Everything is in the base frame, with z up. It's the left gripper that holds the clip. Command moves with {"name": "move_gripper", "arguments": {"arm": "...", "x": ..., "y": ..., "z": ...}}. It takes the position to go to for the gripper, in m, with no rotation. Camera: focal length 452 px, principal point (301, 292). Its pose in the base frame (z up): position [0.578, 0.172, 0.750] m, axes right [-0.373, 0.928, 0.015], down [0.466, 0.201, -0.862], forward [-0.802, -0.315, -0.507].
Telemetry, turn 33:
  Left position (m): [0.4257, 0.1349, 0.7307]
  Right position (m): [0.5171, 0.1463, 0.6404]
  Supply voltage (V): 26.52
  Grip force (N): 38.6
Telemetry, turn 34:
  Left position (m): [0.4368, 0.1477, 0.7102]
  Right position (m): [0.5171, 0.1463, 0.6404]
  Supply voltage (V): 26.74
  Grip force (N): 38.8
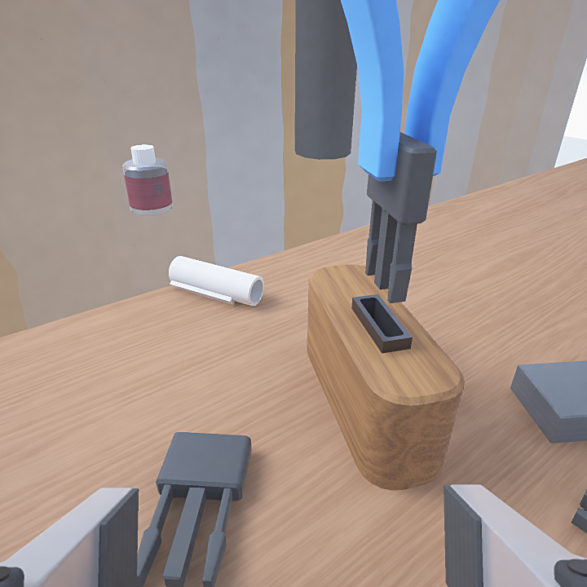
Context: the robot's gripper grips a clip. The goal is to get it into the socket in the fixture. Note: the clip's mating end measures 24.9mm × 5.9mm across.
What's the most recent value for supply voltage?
26.74 V
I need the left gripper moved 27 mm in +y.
{"name": "move_gripper", "arguments": {"arm": "left", "x": 0.4368, "y": 0.1747, "z": 0.7102}}
